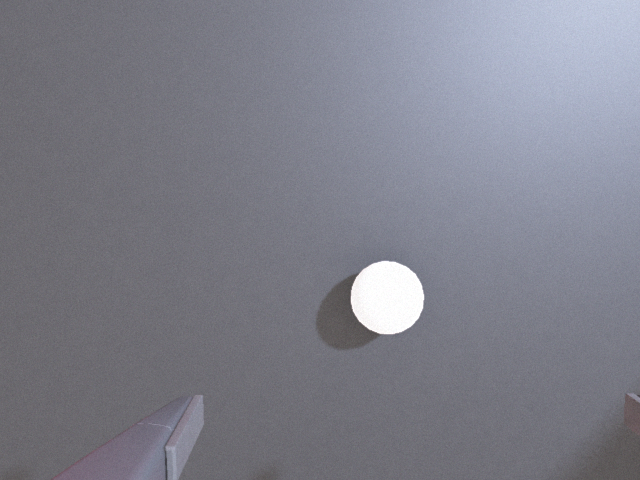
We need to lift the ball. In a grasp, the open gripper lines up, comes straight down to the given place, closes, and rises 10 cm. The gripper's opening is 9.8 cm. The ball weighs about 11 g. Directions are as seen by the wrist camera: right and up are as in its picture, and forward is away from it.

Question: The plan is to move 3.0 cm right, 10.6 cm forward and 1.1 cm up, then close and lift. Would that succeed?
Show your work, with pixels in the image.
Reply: Open fingertips: [327, 302] and [545, 302]
Their height above the table: 1.9 cm
Way in: clear.
The fingers overlap it by 1.4 cm from their tips.
Width at the pads: 3.0 cm
Once gripped, the pads press on it about 10° from head-on.
Weight: about 11 g
Center of mass: [386, 297], 0.2 cm horizontally from the middle of where it's gripped
The pads can hold that.
Answer: Yes

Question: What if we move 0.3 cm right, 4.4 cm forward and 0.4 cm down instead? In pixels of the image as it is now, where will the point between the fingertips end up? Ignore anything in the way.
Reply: [396, 373]

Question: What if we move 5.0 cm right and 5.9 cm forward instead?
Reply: [523, 351]

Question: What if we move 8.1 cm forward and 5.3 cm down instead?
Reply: [374, 472]

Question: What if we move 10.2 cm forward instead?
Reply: [369, 329]
